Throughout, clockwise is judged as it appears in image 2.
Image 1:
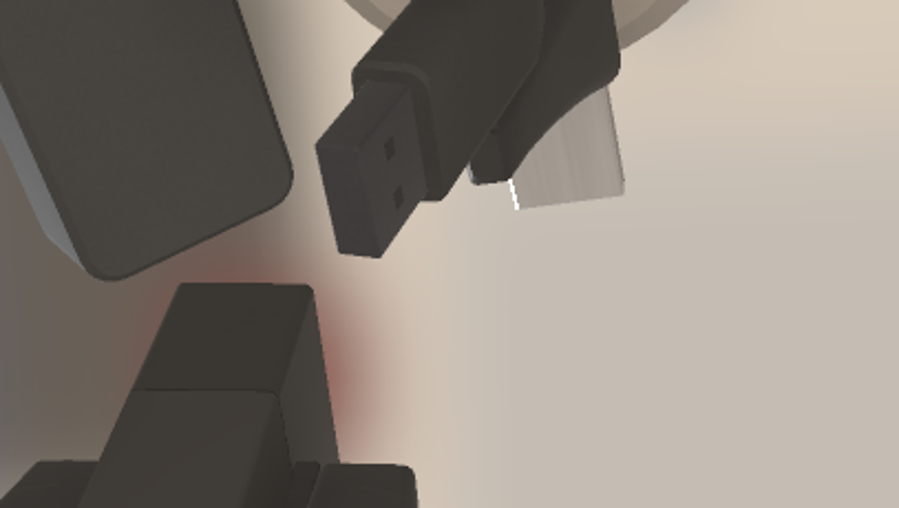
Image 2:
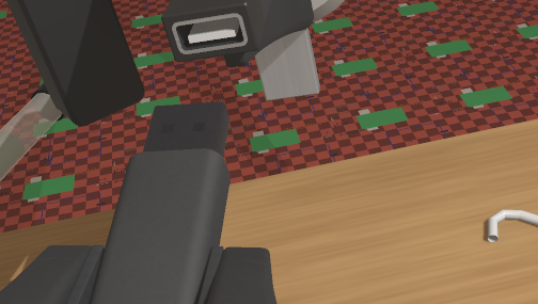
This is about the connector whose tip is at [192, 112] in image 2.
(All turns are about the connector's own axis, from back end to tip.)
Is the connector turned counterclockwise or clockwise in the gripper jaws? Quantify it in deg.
6° counterclockwise
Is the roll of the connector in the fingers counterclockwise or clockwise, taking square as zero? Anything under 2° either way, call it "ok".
counterclockwise
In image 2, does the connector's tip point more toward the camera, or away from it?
away
